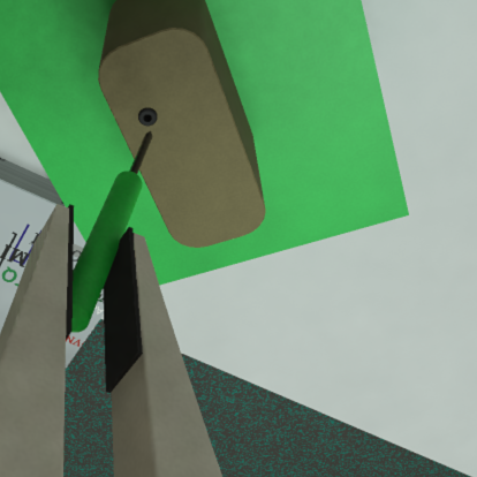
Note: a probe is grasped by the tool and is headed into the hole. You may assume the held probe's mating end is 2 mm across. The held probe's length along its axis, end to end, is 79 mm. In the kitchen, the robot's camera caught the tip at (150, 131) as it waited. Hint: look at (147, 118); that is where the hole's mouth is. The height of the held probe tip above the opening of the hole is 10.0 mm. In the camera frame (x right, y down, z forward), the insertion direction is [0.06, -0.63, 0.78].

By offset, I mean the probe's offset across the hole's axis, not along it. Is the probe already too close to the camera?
Yes
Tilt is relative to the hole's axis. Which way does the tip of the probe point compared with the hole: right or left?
Right
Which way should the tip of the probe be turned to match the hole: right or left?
Left
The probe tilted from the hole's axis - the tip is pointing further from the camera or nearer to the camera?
Further
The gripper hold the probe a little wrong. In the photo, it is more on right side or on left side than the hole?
Right side
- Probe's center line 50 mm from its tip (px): (107, 232)
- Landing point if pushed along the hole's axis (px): (151, 113)
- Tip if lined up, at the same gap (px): (146, 136)
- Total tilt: 10°
